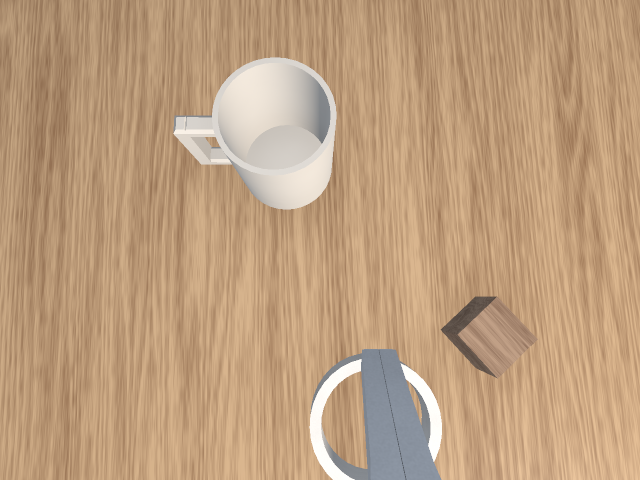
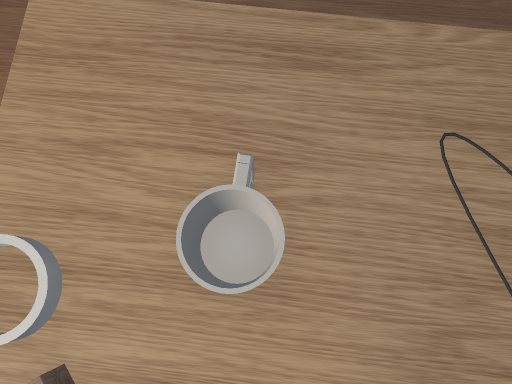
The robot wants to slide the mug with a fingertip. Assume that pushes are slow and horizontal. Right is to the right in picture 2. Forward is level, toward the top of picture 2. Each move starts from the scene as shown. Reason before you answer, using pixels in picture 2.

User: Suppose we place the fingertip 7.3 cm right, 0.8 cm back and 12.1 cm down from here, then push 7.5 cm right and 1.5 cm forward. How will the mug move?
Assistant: Center of mass: [236, 235]
Path: [156, 290] to [254, 270]
Looking along the push, its line passes 3.0 cm right of the center of mass.
Pushing on the right turns it counterclockwise.
Answer: It slides, and turns counterclockwise by about 40° (seen from above).

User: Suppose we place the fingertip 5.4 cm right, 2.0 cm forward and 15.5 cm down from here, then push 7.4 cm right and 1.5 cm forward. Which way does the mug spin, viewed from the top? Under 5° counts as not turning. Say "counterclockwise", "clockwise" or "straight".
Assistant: Center of mass: [236, 235]
Path: [147, 255] to [232, 237]
Looking along the push, its line passes 0.1 cm left of the center of mass.
That leaves almost no lever to turn it.
Answer: straight

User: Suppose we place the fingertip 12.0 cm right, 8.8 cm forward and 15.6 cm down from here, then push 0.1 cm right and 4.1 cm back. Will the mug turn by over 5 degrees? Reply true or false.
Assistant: Center of mass: [236, 235]
Path: [224, 179] to [224, 224]
Looking along the push, its line passes 1.2 cm right of the center of mass.
Pushing on the right turns it counterclockwise.
Answer: true

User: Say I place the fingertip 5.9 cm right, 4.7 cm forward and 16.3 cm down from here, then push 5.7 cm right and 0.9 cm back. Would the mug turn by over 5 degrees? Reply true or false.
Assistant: Center of mass: [236, 235]
Path: [156, 225] to [218, 235]
The line of the push goes through the center of mass.
That leaves almost no lever to turn it.
Answer: false

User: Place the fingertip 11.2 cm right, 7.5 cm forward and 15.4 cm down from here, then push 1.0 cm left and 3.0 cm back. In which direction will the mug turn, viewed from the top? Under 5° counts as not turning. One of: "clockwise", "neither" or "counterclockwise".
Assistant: Center of mass: [236, 235]
Path: [214, 193] to [202, 227]
Looking along the push, its line passes 3.3 cm right of the center of mass.
Pushing on the right turns it counterclockwise.
Answer: counterclockwise

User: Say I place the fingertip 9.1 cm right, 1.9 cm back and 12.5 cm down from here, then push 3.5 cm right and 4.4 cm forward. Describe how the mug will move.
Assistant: Center of mass: [236, 235]
Path: [180, 305] to [227, 247]
Looking along the push, its line passes 0.1 cm right of the center of mass.
That leaves almost no lever to turn it.
Answer: It slides along with almost no turn.

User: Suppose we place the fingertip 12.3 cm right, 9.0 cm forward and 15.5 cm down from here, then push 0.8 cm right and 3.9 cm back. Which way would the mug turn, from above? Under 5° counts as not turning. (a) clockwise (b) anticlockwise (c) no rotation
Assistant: Center of mass: [236, 235]
Path: [227, 177] to [235, 220]
Looking along the push, its line passes 0.1 cm left of the center of mass.
That leaves almost no lever to turn it.
Answer: c
